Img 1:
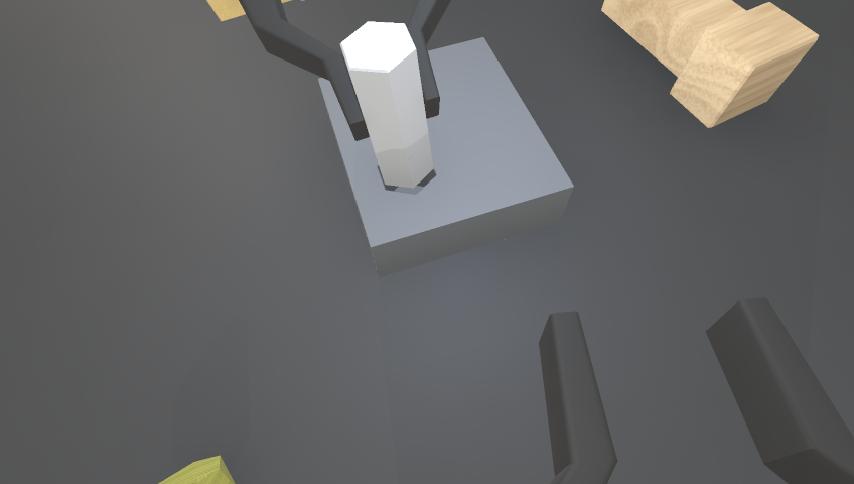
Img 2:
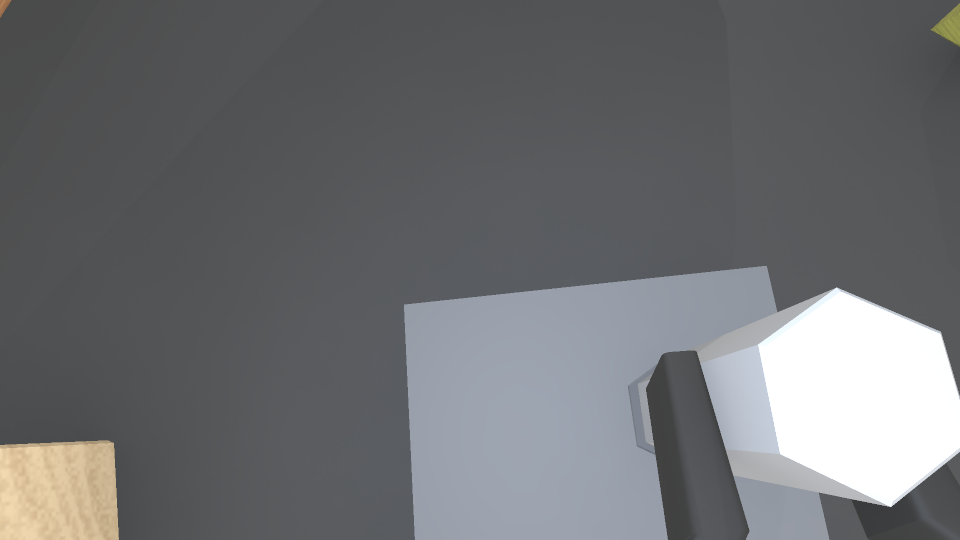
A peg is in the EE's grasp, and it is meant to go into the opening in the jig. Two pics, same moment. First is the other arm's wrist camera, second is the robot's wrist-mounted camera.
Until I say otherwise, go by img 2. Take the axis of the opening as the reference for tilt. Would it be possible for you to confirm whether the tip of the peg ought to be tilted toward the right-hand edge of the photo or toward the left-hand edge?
It ought to be tilted toward the right-hand edge.

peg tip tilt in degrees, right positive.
-5

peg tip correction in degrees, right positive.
5
